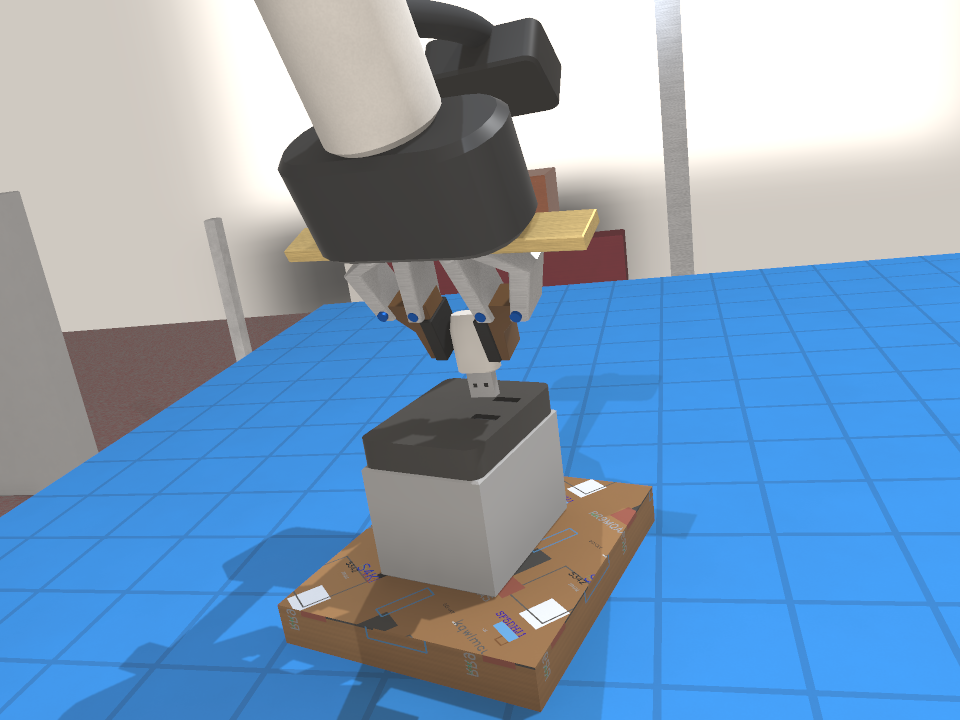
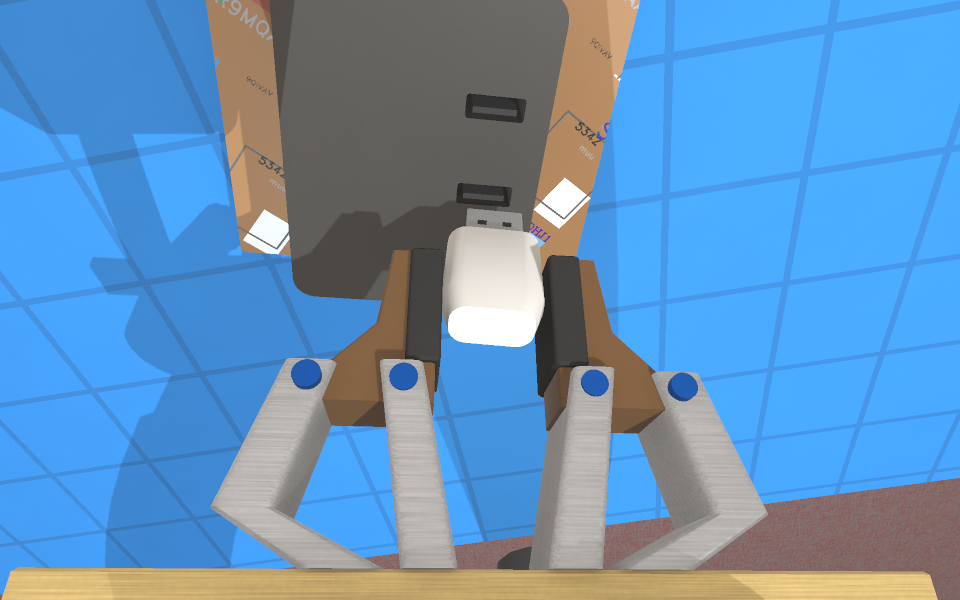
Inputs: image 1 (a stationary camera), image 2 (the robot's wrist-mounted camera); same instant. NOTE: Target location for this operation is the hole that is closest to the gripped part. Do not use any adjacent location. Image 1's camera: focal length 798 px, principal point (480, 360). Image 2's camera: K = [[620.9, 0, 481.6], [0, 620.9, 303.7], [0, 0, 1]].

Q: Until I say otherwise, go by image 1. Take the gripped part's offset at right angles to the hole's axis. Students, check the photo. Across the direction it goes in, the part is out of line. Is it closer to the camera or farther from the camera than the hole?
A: Closer
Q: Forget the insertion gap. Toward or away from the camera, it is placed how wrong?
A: Too much toward the camera
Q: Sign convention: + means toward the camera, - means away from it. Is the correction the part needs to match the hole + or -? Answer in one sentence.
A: The correction is -.
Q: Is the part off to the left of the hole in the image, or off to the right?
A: It's off to the right.
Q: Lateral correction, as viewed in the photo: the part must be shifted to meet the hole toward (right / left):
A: Left
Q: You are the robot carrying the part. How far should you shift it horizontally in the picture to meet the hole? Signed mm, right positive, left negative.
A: -1 mm
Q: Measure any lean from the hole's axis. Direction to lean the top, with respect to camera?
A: Toward the camera.
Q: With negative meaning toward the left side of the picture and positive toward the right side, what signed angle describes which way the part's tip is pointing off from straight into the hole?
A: +4°
